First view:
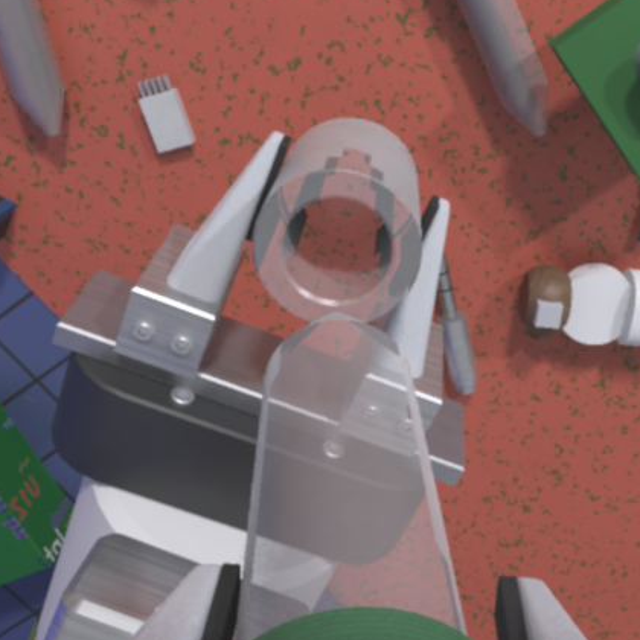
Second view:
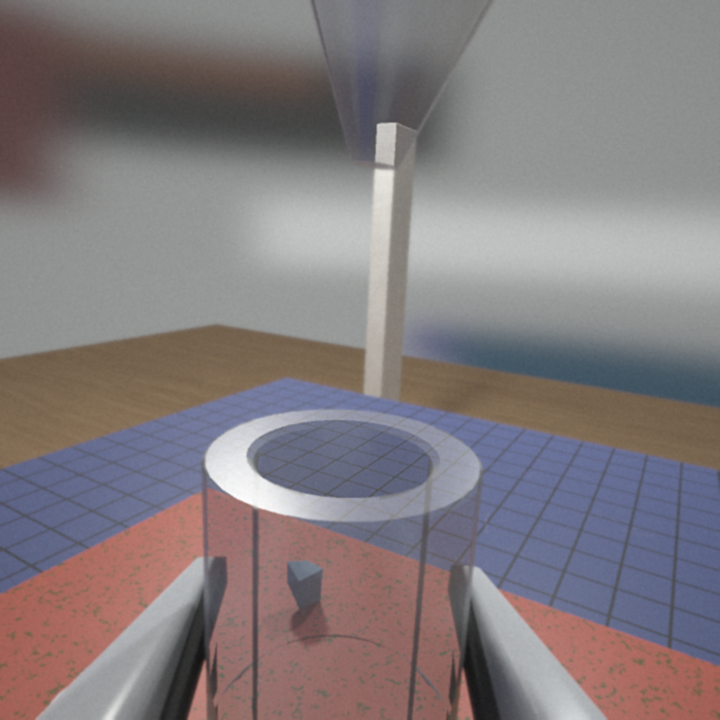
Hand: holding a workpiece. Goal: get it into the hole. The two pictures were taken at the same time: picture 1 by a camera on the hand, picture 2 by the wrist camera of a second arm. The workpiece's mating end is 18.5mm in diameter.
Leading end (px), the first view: [335, 327]
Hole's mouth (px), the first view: [336, 251]
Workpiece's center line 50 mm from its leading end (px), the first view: [348, 577]
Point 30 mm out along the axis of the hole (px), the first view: [321, 327]
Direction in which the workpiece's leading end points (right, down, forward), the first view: [-0.09, -0.37, 0.93]
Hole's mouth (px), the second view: [343, 452]
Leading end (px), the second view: [374, 165]
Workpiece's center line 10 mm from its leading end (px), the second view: [389, 55]
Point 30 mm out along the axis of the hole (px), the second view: [356, 163]
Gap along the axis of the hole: 3.0 cm
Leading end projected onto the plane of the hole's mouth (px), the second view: [360, 450]
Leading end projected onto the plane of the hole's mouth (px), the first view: [348, 251]

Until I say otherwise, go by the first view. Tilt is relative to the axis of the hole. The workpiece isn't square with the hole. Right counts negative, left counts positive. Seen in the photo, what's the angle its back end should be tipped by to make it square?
5°

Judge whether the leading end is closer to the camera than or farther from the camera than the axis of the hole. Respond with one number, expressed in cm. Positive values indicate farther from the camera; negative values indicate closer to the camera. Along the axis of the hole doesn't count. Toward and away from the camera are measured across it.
0.0

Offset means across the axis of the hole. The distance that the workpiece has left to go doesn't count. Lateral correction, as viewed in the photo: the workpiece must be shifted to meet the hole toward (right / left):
Left

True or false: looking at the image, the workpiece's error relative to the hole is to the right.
True

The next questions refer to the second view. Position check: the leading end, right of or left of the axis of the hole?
Right

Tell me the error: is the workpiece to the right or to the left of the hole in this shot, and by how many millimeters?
To the right, 2 millimeters

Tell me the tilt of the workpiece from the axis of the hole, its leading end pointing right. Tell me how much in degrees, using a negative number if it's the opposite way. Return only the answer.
-5

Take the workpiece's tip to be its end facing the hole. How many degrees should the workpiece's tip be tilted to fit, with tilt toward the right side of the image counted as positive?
5°
